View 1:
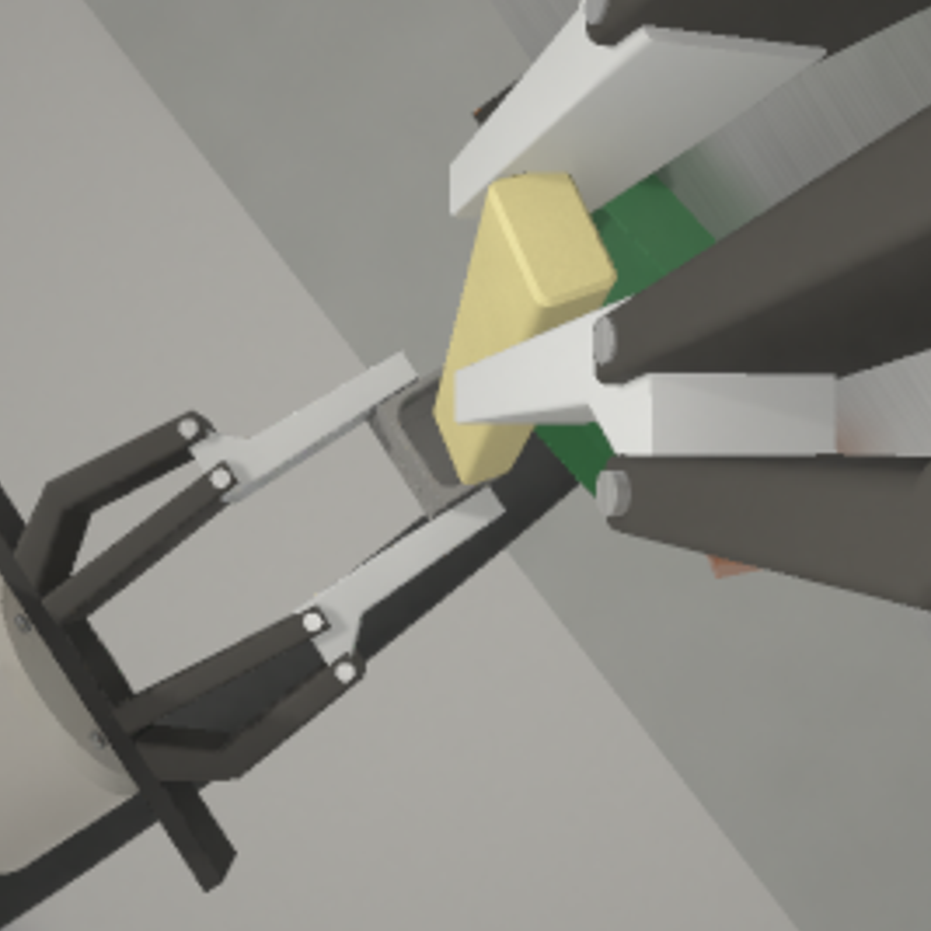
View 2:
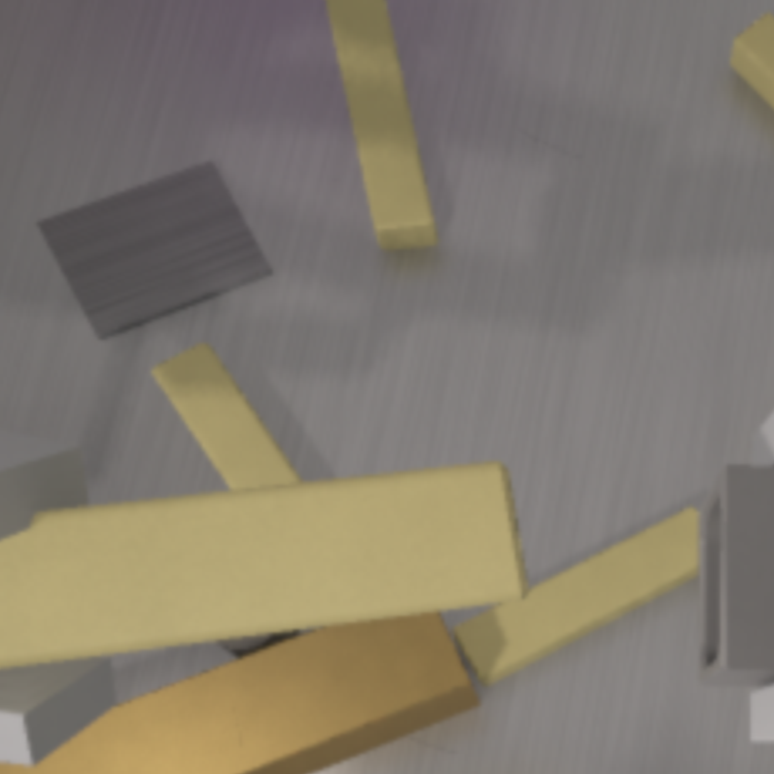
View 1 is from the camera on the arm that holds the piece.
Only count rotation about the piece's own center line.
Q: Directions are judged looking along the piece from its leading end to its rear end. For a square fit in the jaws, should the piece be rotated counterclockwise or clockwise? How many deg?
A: Counterclockwise, 18.7°
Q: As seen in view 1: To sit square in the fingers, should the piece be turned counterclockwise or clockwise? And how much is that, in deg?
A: Clockwise, 18.7°
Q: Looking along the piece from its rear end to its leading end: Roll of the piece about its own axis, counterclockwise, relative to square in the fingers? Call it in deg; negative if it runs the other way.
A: +18.7
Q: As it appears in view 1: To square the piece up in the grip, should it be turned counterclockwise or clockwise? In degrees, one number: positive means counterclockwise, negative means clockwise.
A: -18.7
